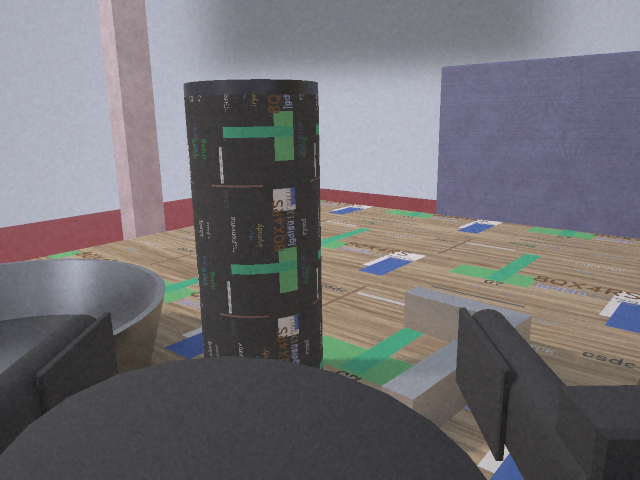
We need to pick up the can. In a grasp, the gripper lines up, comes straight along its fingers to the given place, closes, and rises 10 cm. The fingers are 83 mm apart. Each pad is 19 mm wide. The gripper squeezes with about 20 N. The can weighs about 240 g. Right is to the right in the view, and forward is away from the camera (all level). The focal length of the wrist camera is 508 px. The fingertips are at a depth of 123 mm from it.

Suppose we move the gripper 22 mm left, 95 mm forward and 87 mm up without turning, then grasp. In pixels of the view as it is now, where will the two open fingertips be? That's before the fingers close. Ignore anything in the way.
[128, 31] and [344, 27]

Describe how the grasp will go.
The fingers miss it, and close on air.

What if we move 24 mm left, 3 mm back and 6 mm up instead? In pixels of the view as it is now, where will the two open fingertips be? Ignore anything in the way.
[6, 334] and [359, 330]

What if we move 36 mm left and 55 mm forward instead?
[74, 279] and [312, 276]

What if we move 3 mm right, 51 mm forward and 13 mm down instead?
[186, 318] and [425, 314]

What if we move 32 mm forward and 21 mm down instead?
[163, 365] and [426, 362]

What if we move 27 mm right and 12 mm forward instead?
[234, 326] and [547, 322]

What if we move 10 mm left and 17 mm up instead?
[66, 283] and [418, 278]

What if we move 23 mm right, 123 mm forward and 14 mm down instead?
[264, 261] and [436, 259]
